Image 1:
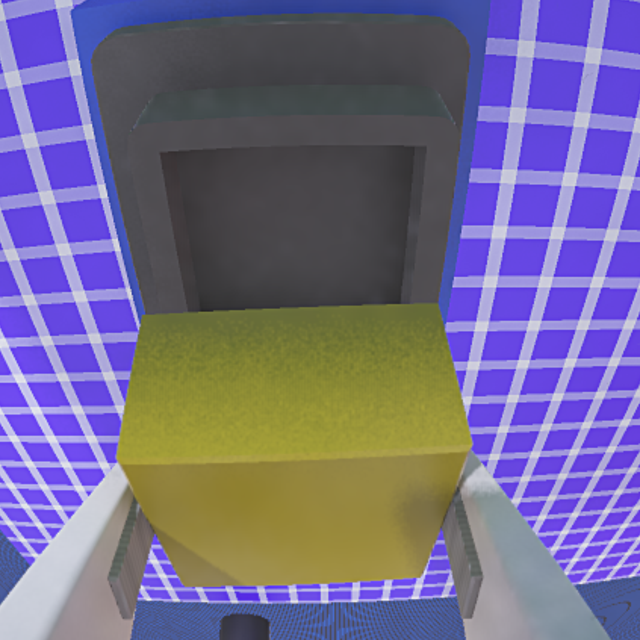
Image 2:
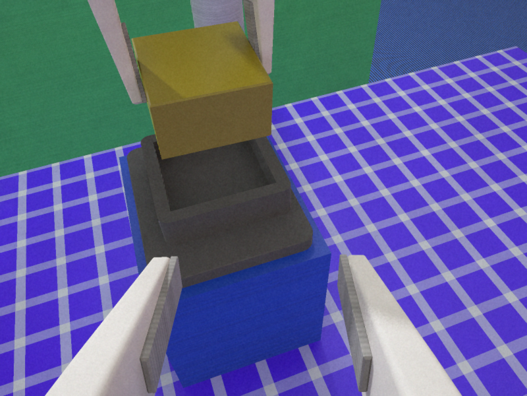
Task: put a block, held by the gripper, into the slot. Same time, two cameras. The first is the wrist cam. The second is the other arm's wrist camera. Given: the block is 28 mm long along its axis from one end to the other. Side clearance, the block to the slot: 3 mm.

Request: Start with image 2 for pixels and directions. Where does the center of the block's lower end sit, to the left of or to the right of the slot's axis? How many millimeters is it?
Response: 0.8 mm right
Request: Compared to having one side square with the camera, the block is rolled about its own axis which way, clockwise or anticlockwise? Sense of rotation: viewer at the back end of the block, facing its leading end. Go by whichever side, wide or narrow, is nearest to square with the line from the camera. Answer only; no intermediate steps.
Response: Anticlockwise
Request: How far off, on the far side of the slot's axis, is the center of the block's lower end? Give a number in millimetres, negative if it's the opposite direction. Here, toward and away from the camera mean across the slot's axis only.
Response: -6.8
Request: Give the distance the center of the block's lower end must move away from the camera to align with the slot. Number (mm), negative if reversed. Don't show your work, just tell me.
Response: 6.8
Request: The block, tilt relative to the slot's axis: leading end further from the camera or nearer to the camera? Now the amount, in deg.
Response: 4° further
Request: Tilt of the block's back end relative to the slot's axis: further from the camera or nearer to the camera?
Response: Nearer
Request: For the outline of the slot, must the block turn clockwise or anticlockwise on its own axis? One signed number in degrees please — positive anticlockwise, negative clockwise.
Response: 0
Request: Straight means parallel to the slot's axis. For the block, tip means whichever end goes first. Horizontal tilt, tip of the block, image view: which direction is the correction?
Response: Right
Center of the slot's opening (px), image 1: (296, 254)
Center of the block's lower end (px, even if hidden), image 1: (294, 397)
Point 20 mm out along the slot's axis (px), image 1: (295, 313)
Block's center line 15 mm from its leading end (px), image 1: (296, 466)
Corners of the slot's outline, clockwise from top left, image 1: (159, 152), (426, 146), (405, 341), (194, 344)
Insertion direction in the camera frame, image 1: [0.00, -0.72, 0.69]
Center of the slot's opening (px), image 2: (211, 161)
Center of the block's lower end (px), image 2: (204, 113)
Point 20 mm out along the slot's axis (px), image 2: (206, 131)
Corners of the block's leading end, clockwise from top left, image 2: (145, 92), (238, 74), (269, 135), (163, 159)
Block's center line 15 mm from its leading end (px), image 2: (201, 85)
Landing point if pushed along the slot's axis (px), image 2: (214, 169)
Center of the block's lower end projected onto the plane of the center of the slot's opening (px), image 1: (296, 279)
